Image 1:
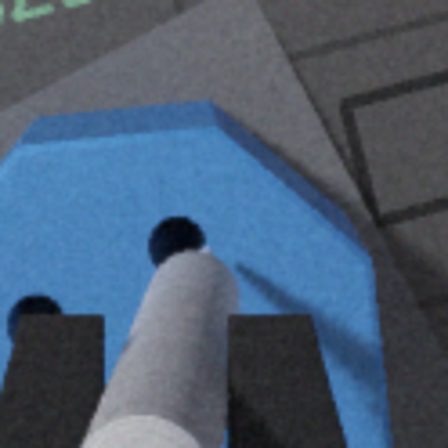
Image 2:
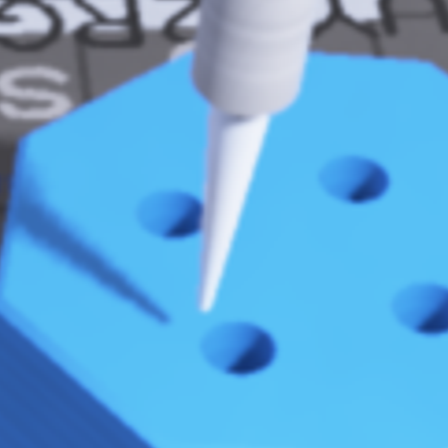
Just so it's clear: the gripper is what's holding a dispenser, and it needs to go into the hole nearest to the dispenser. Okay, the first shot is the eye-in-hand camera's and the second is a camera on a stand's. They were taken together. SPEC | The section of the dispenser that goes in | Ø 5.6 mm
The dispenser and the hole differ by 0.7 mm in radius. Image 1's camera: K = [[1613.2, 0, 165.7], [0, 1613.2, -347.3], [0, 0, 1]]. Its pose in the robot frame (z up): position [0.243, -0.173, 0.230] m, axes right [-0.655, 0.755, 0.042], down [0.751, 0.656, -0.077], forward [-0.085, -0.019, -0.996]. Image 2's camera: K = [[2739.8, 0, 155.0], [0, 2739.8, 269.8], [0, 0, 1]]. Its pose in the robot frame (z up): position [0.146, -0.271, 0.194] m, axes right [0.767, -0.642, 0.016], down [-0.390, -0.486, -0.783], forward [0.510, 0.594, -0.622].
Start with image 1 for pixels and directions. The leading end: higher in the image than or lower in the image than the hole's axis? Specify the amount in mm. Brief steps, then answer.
Leading end at (207, 251), hole at (177, 246)
Gap along the axis ≈ 5.2 mm
Pushed straight in, it lands at (206, 242)
Its miss has a component of 4.3 px up in the image
Scale that way ≈ 8.66 px/mm
Offset = 4.3 / 8.66 = 0.5 mm
Answer: Higher, 0.5 mm
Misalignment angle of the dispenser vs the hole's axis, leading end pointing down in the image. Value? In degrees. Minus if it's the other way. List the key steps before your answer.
Leading end at (207, 251)
50 mm back along its center line: (180, 350)
If it were straight, that would be at (221, 373)
The difference has a component of 21.8 px up in the image
At about 12.14 px/mm, that's 21.8 / 12.14 = 1.8 mm
Its back end leans asin(1.8 / 50) = 2° that way, so its leading end points down in the image
Answer: 2
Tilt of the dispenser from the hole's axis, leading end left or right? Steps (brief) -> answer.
Leading end at (207, 251)
50 mm back along its center line: (180, 350)
If it were straight, that would be at (221, 373)
The difference has a component of 40.8 px left
At about 11.5 px/mm, that's 40.8 / 11.5 = 3.5 mm
Its back end leans asin(3.5 / 50) = 4° that way, so its leading end points right
Answer: Right
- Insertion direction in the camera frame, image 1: [0.00, 0.15, 0.99]
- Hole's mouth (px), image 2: (238, 347)
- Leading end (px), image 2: (204, 306)
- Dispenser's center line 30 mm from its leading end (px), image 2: (247, 61)
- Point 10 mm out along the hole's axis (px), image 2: (245, 269)
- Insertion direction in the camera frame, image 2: [-0.04, 0.73, 0.69]
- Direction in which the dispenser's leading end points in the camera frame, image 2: [-0.11, 0.69, 0.72]
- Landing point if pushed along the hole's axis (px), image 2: (200, 346)
